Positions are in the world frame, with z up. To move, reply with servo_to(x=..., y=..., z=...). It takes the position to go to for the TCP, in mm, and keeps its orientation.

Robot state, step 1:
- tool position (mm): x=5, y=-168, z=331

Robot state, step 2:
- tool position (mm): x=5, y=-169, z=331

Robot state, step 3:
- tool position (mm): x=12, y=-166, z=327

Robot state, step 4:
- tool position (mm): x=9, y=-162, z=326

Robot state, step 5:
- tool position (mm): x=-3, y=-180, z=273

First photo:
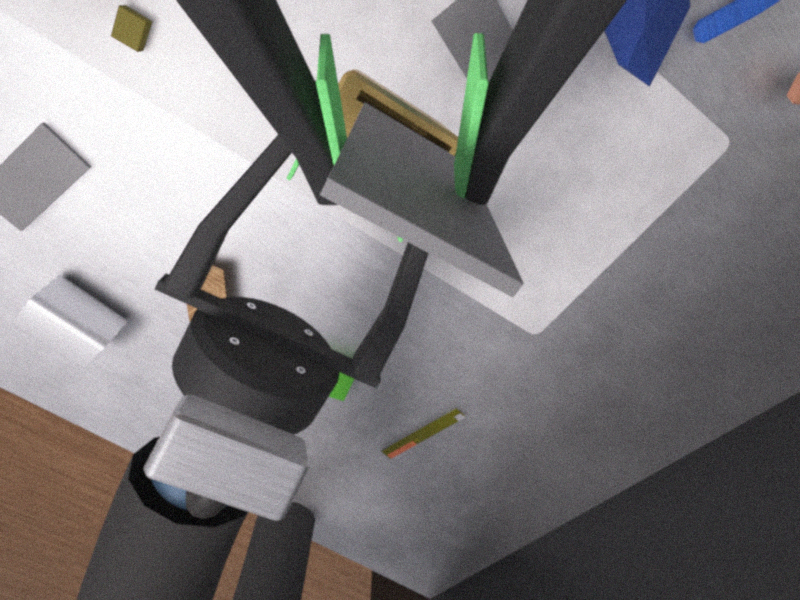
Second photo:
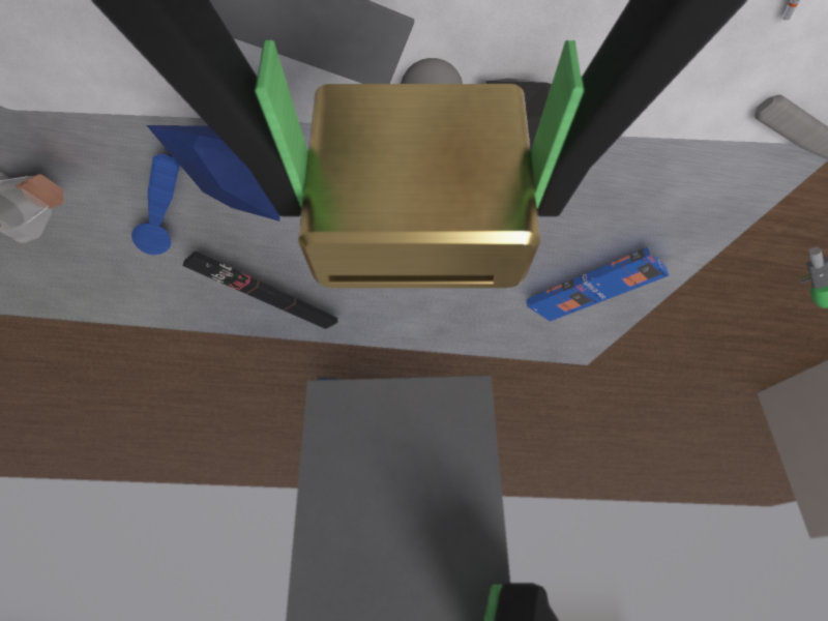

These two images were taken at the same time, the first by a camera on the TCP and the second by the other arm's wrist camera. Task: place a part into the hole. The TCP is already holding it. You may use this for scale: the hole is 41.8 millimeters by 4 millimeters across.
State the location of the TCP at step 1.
x=5, y=-168, z=331

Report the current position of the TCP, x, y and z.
x=-3, y=-180, z=273

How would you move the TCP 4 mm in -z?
servo_to(x=-3, y=-180, z=269)
